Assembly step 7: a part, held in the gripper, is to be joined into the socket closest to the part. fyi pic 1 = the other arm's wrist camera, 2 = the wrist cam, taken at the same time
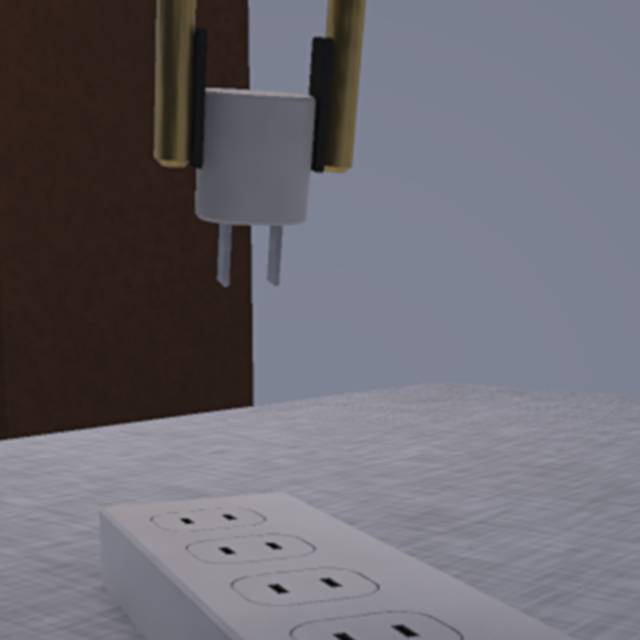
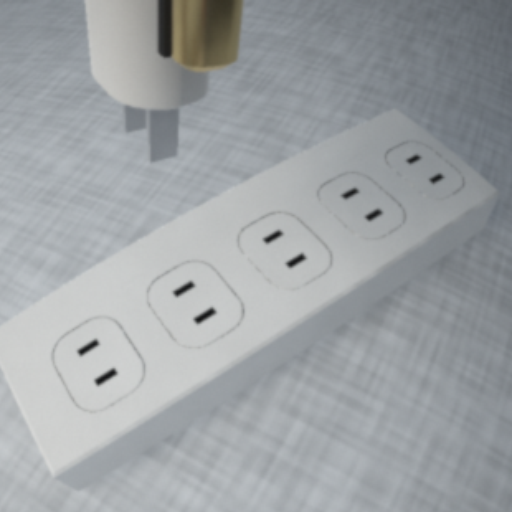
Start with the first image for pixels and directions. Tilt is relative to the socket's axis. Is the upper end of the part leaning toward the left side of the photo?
No
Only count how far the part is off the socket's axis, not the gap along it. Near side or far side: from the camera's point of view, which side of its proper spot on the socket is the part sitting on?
Far side
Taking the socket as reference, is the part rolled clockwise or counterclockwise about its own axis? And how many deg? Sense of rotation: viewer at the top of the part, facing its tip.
Clockwise, 5°
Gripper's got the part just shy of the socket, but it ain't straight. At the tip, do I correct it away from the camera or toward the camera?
Toward
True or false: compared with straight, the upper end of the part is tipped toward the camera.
True
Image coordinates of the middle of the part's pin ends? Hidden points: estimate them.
(248, 283)
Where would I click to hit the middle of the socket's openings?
(250, 548)
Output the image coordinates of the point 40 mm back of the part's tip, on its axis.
(256, 114)
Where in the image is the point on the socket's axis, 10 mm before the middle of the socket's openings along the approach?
(250, 510)
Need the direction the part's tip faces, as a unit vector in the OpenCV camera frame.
[-0.07, 0.93, 0.37]
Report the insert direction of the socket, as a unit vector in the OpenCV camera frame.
[0.00, 0.99, 0.17]
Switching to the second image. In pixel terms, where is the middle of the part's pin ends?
(149, 143)
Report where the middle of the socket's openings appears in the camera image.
(194, 302)
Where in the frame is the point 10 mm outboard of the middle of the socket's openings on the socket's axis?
(190, 285)
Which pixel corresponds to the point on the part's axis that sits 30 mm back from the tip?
(147, 16)
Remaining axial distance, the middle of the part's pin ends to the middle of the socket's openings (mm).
67.1 mm
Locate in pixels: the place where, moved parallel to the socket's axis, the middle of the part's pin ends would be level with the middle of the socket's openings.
(191, 302)
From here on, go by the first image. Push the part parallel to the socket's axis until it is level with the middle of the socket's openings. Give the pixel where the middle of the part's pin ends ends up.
(251, 547)
